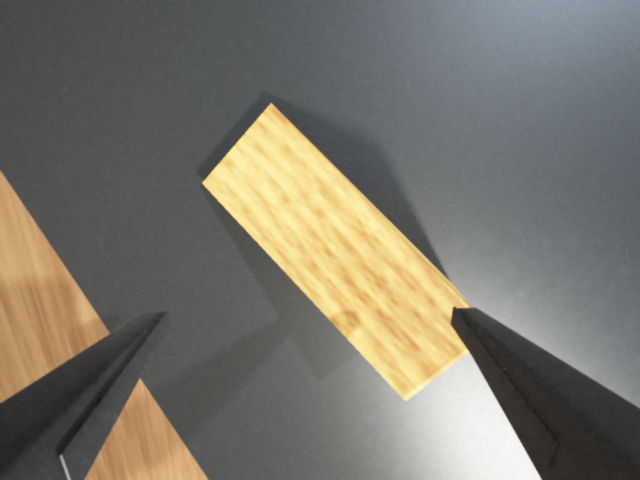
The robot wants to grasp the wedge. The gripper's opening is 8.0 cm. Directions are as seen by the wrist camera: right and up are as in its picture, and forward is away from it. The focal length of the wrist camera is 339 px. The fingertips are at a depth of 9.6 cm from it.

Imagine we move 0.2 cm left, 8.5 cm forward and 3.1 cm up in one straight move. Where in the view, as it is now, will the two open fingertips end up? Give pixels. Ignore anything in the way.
(235, 224) and (385, 223)

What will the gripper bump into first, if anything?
The wedge
